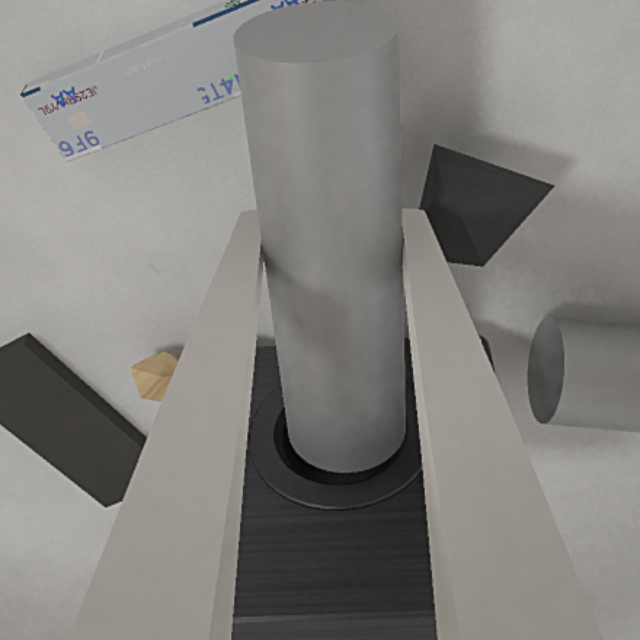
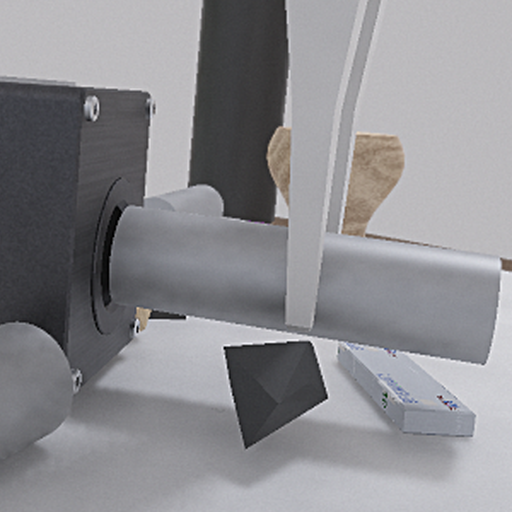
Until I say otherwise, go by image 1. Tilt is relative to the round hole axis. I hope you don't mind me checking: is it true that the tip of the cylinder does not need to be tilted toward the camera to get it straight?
Yes

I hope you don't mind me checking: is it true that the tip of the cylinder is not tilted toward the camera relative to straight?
No

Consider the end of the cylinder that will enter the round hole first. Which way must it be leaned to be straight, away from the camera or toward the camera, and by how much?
Away from the camera, 2°

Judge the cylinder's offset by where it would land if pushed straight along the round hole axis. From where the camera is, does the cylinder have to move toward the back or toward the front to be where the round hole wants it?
back

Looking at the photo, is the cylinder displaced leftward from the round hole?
No

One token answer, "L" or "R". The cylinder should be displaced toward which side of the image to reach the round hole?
L

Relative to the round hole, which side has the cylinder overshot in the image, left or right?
Right
